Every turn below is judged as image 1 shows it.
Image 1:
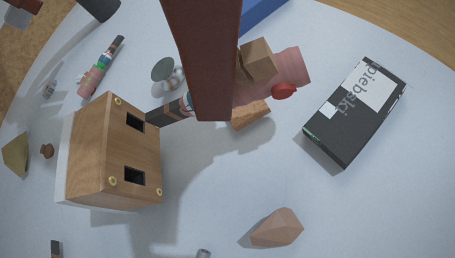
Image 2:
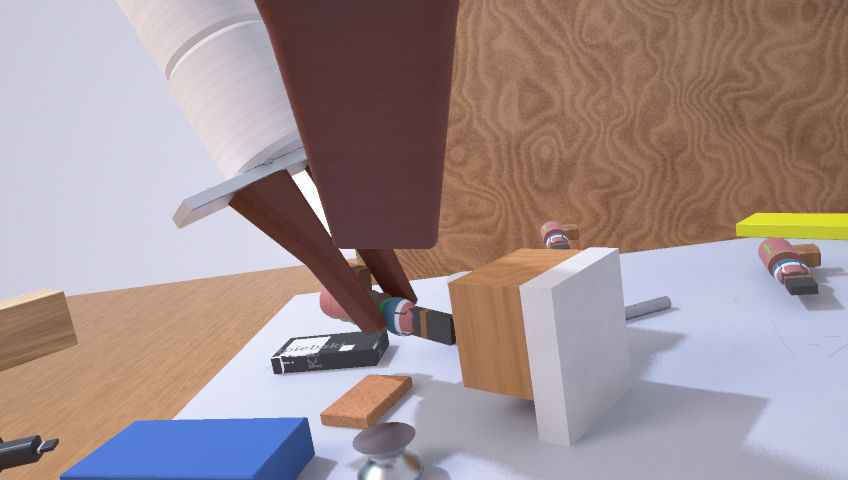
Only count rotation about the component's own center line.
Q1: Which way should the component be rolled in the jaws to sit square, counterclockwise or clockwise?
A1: Clockwise

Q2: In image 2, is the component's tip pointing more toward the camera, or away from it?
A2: Toward

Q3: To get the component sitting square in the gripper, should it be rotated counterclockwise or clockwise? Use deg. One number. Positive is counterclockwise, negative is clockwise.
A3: -14

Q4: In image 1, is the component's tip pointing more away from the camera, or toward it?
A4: Away
